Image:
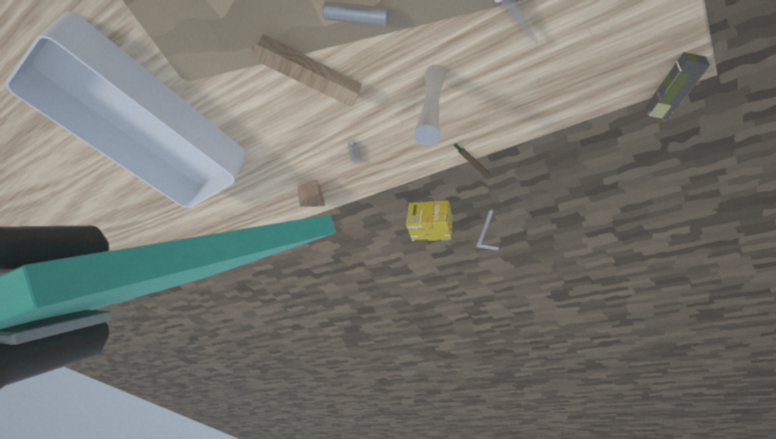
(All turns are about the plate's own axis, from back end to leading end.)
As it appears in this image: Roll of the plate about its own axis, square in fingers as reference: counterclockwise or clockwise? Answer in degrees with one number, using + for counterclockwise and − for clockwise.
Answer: 18
